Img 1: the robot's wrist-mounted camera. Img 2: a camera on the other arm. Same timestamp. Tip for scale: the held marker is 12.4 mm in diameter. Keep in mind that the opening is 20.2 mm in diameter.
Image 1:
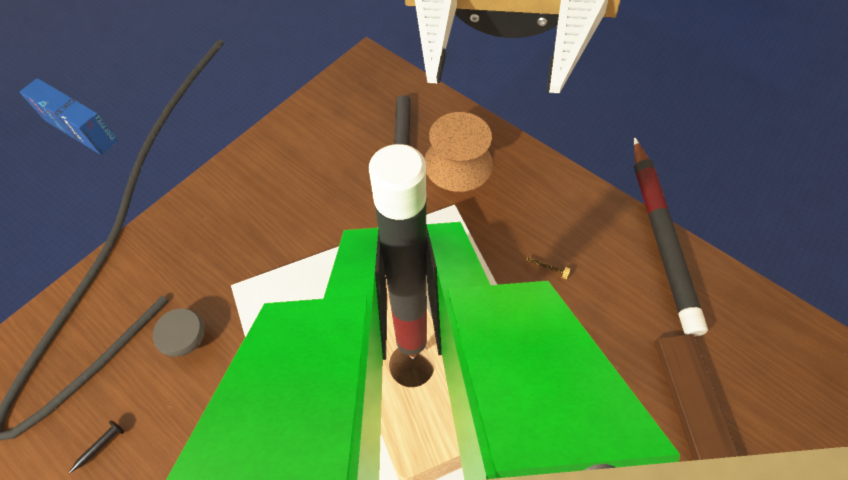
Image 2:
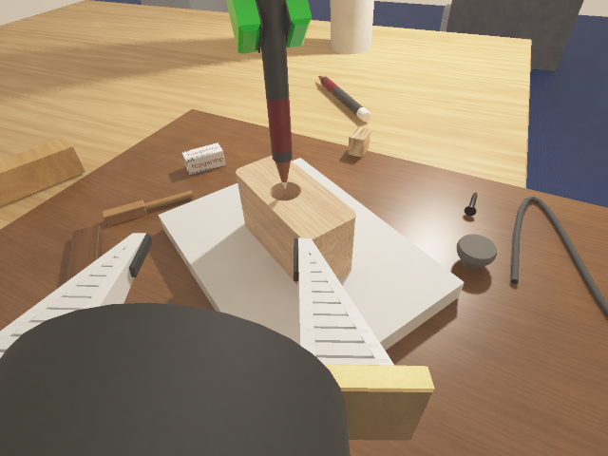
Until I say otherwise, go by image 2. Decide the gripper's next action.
It's lined up and straight, so guide it straight in.
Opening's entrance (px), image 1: (411, 364)
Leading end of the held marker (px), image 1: (412, 357)
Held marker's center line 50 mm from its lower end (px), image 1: (409, 315)
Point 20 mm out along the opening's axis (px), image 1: (410, 350)
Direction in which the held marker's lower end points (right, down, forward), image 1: [0.01, 0.48, 0.88]
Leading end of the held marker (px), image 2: (284, 188)
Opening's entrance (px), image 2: (285, 191)
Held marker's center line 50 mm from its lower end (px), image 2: (279, 114)
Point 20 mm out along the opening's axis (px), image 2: (283, 164)
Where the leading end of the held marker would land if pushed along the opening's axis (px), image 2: (285, 193)
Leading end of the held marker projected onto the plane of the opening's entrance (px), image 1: (413, 359)
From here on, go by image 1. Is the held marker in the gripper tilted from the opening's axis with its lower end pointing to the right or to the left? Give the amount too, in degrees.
0 deg
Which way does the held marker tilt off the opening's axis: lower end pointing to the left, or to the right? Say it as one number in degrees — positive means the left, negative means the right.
0
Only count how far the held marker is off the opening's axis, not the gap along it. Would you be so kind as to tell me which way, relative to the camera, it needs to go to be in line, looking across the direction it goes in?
Toward the camera
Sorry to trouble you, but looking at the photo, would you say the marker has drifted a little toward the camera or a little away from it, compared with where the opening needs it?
away
